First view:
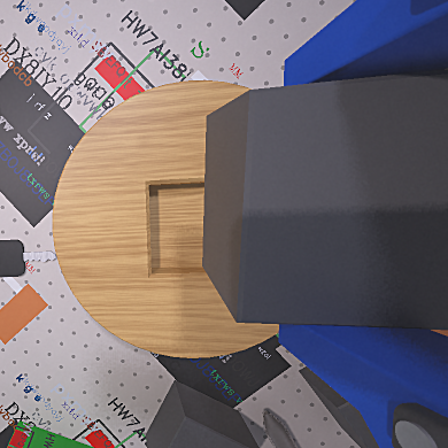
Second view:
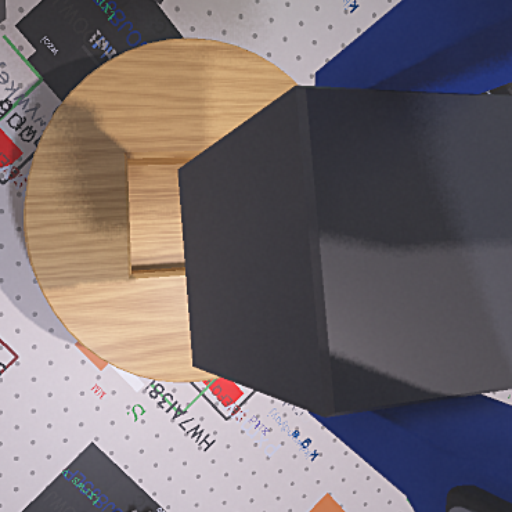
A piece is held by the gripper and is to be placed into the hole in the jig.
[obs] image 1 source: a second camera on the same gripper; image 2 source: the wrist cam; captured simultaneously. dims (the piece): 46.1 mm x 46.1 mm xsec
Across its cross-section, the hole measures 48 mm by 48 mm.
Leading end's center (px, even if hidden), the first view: (286, 191)
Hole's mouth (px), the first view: (197, 228)
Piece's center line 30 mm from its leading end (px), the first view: (359, 207)
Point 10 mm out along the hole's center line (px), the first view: (203, 230)
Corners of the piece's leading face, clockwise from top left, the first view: (208, 118), (387, 103), (363, 262), (204, 263)
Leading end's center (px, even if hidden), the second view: (269, 262)
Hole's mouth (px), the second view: (185, 214)
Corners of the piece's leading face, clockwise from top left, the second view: (179, 173), (337, 173), (353, 344), (193, 362)
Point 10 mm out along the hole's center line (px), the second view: (197, 212)
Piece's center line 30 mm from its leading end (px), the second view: (402, 246)
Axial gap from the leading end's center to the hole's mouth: 64.6 mm
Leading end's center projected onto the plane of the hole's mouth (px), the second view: (165, 254)
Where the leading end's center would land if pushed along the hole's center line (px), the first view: (217, 195)
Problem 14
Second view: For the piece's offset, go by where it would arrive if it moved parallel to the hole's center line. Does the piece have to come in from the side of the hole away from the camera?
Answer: No
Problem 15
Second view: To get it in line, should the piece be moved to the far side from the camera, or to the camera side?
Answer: To the far side from the camera, 9.7 mm.
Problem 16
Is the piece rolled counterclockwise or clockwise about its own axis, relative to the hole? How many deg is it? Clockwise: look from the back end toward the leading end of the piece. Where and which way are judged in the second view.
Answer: Clockwise, 0.4 degrees
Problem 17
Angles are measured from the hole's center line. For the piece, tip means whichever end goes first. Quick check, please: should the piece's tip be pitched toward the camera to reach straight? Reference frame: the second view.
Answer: No
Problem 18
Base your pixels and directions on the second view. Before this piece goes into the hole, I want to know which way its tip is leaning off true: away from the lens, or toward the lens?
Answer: Toward the lens
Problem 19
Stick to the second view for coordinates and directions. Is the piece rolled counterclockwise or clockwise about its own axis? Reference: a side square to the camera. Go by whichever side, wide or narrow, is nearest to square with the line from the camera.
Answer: Clockwise
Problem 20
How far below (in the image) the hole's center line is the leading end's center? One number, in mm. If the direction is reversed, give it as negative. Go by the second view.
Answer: 16.5
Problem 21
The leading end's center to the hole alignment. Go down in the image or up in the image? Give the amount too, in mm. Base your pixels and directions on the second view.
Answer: Up, 16.5 mm
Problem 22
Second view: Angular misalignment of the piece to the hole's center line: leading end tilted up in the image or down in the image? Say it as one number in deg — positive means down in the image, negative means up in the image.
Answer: 7.7
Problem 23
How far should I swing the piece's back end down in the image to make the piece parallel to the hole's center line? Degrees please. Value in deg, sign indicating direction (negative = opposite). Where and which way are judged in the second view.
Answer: 7.7
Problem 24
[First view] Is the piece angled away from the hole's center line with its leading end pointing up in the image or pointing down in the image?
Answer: Up
